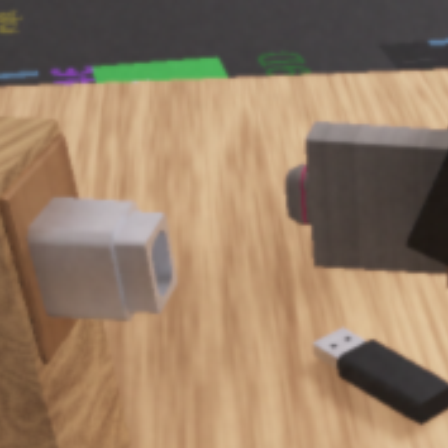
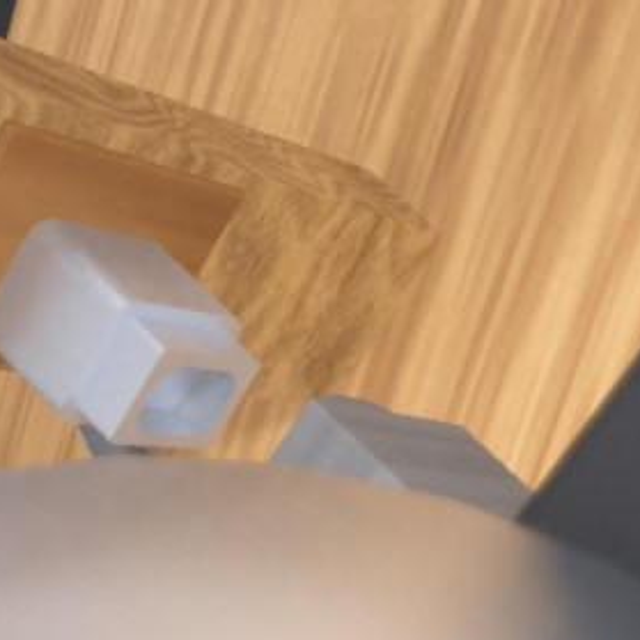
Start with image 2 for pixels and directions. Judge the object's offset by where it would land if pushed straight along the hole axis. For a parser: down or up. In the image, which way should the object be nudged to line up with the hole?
down
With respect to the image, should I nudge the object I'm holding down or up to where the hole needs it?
down
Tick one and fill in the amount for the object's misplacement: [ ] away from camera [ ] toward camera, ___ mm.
Toward camera, 15.8 mm
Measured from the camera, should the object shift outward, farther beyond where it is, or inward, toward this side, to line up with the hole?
Outward
